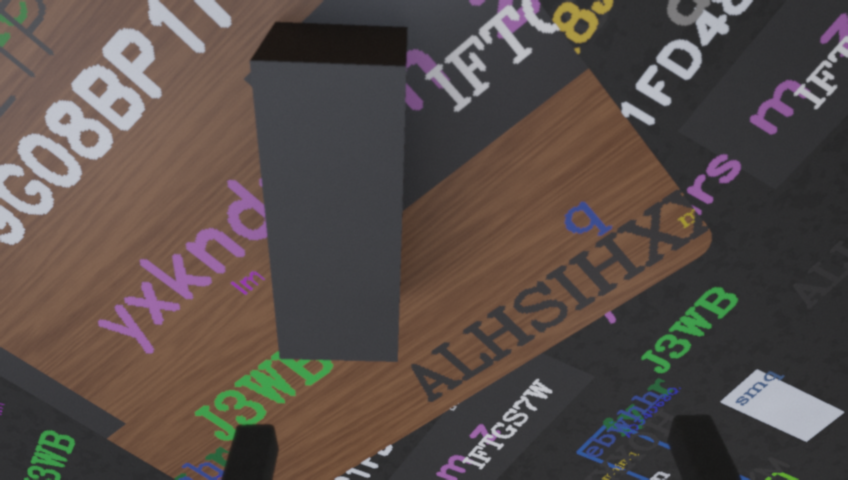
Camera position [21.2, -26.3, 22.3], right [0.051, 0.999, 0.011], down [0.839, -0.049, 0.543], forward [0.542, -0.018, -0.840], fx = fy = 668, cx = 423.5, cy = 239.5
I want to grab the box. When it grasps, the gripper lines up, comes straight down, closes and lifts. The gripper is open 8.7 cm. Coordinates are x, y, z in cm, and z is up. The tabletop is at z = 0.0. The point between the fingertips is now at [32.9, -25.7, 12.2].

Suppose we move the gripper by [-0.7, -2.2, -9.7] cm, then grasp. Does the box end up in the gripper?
Yes
